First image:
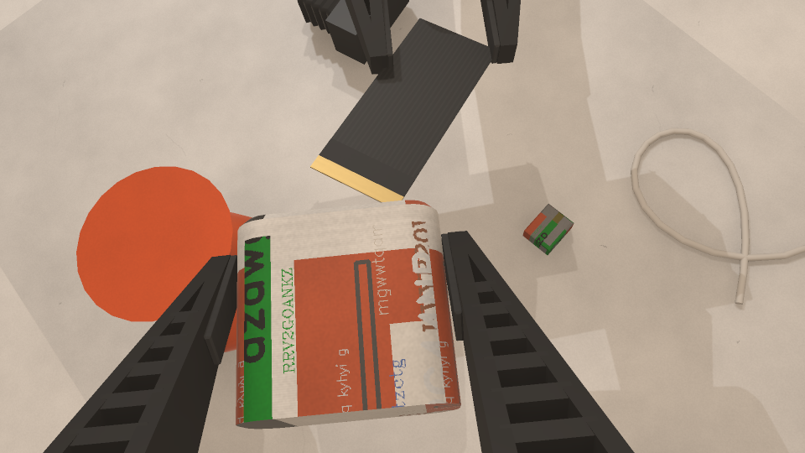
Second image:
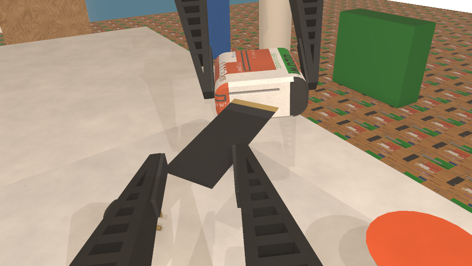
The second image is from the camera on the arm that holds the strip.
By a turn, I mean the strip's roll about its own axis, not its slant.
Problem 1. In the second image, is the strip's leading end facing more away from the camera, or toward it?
away

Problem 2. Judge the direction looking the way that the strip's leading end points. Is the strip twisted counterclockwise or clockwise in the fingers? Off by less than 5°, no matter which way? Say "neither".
neither

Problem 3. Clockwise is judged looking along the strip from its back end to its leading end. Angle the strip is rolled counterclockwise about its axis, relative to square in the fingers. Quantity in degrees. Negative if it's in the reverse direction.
+1.7
